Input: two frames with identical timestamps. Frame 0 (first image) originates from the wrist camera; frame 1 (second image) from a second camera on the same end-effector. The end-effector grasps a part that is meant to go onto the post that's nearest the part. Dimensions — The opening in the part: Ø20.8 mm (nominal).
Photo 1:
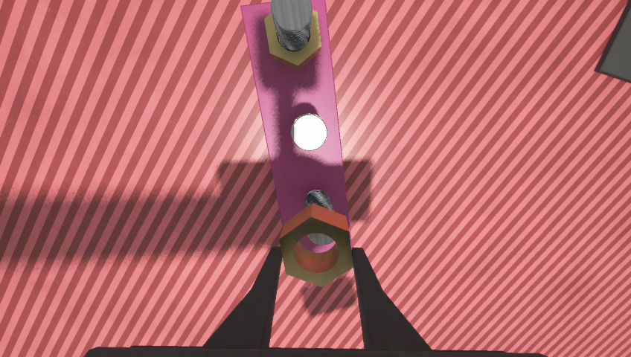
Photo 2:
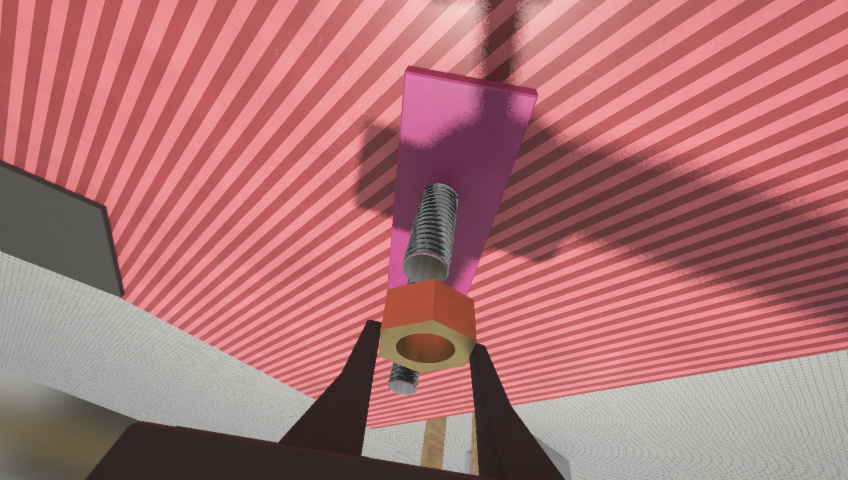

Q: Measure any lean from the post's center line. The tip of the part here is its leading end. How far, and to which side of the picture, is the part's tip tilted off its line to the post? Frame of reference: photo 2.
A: 6° to the left
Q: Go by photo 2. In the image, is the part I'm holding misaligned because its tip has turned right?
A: No
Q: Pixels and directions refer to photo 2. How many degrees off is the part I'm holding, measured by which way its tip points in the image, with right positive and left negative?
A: -6°
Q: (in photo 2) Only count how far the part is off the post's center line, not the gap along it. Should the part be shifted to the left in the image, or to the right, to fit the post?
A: It should be shifted to the left.
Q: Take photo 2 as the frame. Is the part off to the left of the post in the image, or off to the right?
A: It's off to the right.
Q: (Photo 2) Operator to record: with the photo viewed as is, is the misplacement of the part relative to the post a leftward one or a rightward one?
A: Rightward
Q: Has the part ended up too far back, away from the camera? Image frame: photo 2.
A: Yes
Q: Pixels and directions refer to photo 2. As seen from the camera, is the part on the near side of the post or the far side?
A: far
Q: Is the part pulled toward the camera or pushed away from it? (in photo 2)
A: pushed
